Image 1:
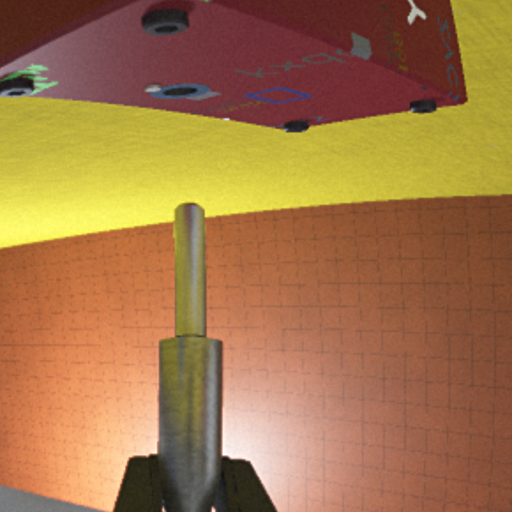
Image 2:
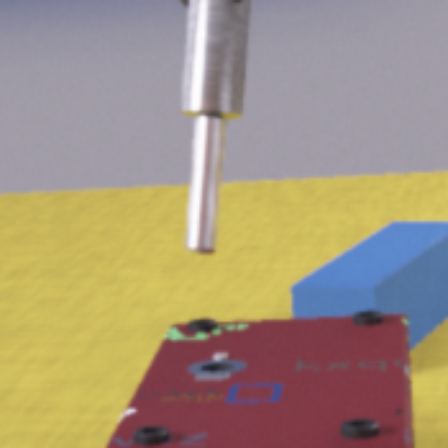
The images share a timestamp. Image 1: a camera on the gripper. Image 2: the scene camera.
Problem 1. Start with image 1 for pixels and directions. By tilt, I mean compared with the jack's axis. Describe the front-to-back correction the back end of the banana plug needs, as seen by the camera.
Leaning away from the camera

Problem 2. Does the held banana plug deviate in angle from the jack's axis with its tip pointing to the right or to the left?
Right

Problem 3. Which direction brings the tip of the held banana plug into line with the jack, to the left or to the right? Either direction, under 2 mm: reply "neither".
neither

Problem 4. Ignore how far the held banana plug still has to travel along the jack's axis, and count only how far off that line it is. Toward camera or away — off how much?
1 mm away from the camera.

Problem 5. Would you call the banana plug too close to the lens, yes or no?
No

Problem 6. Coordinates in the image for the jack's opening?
(180, 91)

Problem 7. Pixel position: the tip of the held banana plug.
(189, 205)

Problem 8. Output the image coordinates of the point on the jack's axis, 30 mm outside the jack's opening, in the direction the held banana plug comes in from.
(204, 319)

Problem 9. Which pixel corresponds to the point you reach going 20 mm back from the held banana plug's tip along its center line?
(190, 358)

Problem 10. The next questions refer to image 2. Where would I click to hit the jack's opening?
(217, 367)

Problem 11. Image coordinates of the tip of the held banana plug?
(200, 253)

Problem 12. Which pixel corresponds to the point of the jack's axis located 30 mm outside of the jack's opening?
(200, 138)

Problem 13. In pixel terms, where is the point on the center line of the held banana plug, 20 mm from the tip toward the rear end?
(212, 99)

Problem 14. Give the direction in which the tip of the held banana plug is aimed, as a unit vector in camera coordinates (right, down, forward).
[-0.08, 1.00, -0.04]

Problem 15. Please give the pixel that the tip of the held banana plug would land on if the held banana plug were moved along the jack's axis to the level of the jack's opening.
(208, 368)

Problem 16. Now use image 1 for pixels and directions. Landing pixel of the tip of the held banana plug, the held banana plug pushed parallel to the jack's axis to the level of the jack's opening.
(175, 93)

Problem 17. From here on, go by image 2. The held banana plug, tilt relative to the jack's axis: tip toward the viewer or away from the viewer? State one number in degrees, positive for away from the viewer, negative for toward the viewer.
-13.7

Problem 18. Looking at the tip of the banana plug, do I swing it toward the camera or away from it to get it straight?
Away
